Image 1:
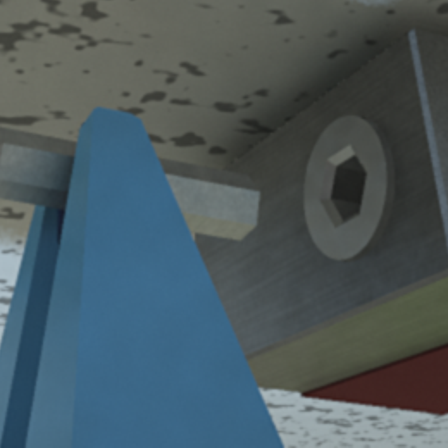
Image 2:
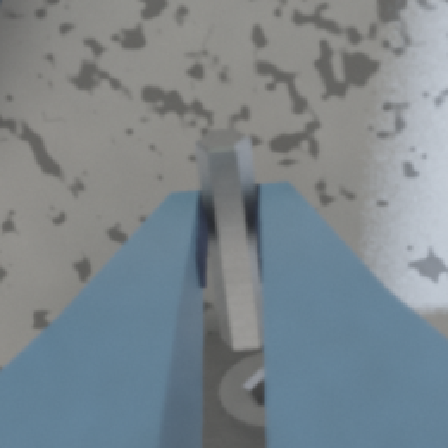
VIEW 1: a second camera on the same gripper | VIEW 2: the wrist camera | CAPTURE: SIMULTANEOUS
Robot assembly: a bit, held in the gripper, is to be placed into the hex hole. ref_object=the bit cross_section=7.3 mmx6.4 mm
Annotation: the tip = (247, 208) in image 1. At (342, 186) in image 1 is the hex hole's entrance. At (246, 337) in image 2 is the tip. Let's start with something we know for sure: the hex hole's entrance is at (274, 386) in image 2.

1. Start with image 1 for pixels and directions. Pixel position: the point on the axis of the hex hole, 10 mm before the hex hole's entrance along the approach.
(268, 171)

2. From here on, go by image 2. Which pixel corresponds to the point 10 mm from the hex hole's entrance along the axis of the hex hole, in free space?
(268, 330)

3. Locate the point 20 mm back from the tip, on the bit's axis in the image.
(231, 213)

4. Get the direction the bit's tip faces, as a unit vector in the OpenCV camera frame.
[0.10, 0.93, 0.36]

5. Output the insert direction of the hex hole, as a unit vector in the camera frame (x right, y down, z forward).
[0.10, 0.93, 0.36]

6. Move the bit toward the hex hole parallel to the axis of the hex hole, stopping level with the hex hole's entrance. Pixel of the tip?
(254, 403)

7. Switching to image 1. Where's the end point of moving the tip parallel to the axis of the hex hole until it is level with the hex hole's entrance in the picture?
(334, 224)

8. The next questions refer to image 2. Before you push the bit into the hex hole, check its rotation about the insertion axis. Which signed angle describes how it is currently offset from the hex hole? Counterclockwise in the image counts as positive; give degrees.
+9°

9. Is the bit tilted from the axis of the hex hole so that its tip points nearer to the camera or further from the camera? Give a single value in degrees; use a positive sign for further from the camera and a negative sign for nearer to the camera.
0

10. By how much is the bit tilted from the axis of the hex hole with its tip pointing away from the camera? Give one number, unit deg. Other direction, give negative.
0

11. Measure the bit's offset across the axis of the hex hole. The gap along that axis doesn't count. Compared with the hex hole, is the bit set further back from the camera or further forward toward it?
Further forward
